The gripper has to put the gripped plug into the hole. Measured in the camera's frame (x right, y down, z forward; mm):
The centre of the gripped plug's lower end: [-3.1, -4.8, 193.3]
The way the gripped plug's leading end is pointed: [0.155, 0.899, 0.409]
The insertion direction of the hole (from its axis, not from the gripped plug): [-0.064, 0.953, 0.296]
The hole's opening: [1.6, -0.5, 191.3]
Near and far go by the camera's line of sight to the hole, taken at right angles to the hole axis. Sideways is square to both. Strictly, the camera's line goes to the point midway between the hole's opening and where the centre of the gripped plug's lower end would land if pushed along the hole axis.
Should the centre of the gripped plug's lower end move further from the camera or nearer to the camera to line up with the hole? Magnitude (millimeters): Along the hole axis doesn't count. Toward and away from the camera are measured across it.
3 mm nearer
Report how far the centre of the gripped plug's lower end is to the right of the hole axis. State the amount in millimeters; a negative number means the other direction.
-5
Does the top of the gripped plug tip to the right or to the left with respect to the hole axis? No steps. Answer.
left
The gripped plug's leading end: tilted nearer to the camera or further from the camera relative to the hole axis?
further
